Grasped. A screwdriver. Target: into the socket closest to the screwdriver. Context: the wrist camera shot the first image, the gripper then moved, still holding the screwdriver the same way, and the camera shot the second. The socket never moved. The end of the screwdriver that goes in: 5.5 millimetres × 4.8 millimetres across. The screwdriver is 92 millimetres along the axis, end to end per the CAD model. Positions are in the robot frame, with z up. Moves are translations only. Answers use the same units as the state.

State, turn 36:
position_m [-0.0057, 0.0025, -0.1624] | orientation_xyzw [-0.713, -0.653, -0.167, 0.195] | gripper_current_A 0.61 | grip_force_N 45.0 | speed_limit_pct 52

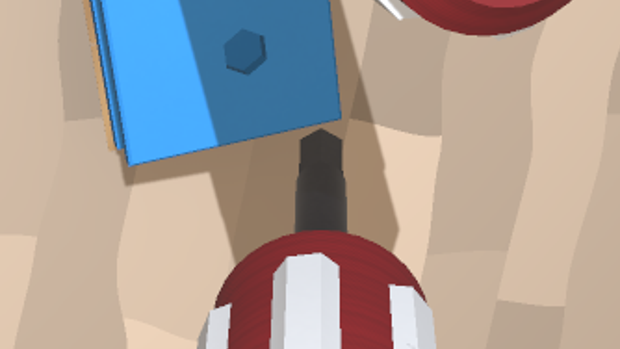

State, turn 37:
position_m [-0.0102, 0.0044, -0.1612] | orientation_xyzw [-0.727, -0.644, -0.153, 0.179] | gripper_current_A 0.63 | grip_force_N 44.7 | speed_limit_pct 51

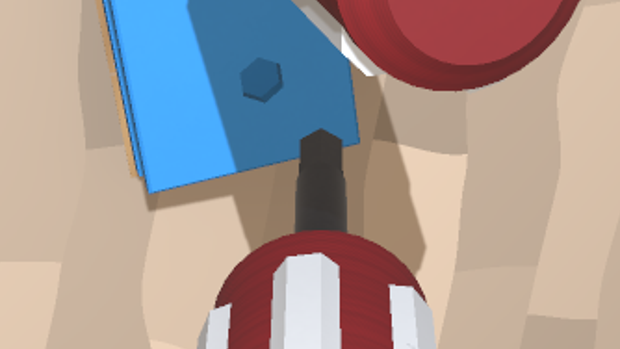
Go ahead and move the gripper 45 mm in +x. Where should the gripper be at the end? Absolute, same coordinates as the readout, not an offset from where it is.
[0.0348, 0.0044, -0.1612]
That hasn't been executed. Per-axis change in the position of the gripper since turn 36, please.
[-0.0045, 0.0019, 0.0012]
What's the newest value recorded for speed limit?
51%
